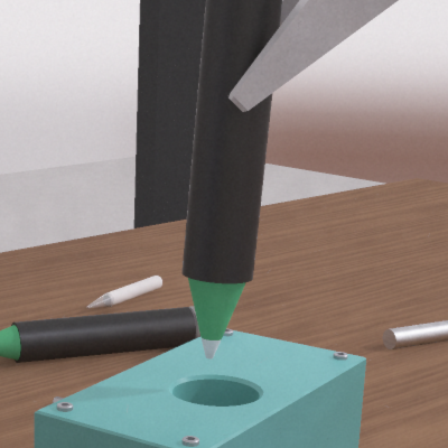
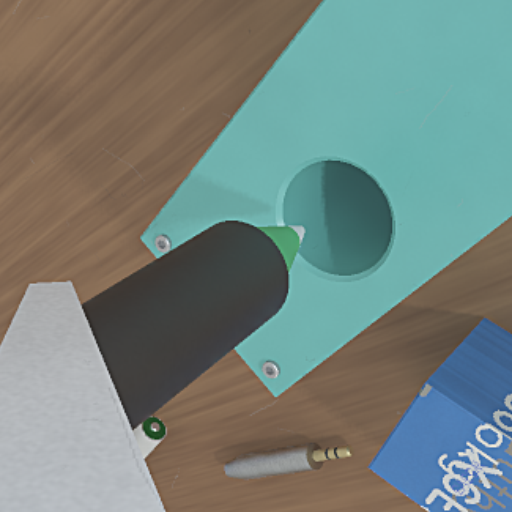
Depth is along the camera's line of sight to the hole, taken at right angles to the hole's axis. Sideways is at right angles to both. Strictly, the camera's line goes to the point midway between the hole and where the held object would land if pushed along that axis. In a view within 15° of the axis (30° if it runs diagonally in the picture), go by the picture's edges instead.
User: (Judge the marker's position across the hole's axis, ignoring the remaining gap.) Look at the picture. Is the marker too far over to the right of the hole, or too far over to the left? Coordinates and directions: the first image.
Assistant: left

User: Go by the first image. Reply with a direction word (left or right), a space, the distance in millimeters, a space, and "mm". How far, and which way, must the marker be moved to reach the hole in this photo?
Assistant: right 2 mm

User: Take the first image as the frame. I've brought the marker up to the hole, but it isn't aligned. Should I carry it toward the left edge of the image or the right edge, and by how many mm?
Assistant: The right edge, 2 mm

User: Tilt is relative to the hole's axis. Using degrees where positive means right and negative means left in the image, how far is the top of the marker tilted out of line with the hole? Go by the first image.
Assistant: 3°

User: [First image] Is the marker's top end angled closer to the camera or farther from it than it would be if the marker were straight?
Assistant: It's angled farther from the camera.

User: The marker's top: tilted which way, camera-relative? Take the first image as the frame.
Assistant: Away from the camera.

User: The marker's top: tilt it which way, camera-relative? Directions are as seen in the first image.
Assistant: Toward the camera.
